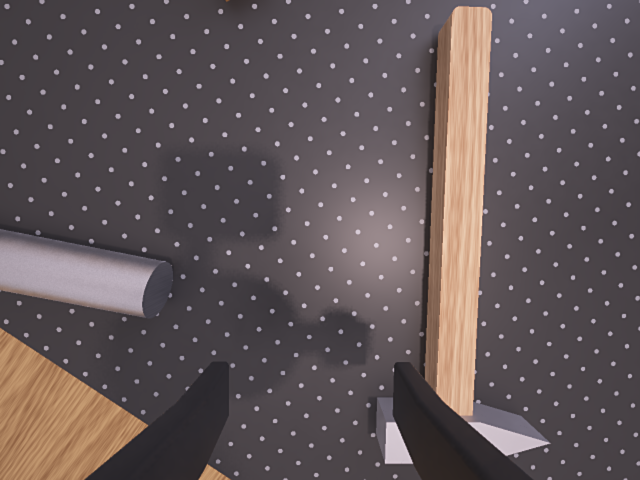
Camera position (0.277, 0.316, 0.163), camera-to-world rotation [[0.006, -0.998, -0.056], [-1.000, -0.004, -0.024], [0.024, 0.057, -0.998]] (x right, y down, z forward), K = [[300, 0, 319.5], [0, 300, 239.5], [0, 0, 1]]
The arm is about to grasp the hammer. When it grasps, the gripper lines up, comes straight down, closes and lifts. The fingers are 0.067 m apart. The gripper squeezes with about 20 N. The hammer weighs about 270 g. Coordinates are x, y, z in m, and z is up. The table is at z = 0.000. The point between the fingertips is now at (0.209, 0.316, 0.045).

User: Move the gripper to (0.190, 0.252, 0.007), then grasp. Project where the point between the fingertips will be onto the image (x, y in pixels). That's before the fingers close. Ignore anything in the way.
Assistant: (430, 385)

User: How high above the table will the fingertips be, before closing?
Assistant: 0.007 m

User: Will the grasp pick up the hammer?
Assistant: Yes.
